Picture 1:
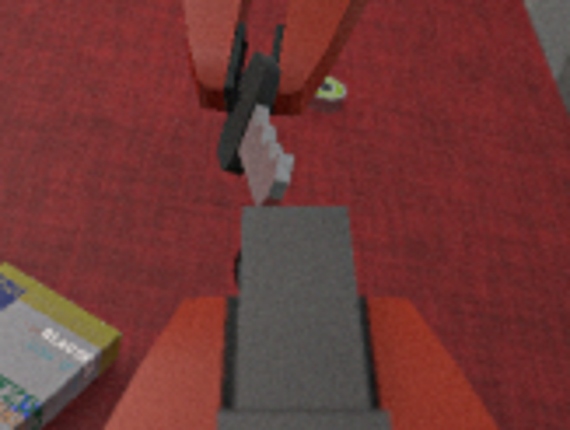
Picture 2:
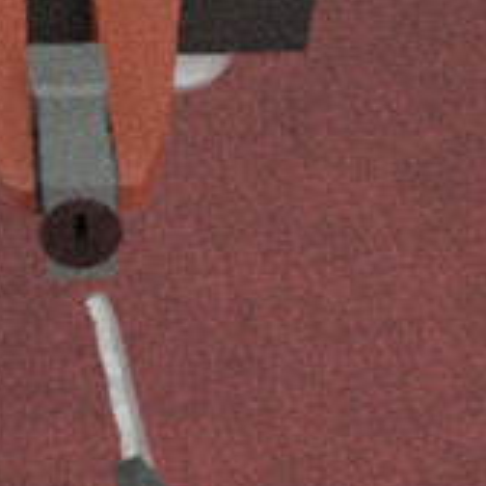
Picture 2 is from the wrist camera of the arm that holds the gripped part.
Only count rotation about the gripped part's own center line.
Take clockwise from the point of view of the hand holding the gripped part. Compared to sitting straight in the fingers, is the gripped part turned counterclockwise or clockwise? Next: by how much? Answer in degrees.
18.8° counterclockwise

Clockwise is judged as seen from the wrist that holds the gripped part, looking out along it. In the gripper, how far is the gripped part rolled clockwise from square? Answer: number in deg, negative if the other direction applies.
-18.8

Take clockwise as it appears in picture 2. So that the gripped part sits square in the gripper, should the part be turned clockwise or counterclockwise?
Clockwise

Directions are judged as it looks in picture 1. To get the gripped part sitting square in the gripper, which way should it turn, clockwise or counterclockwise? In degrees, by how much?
18.8° counterclockwise
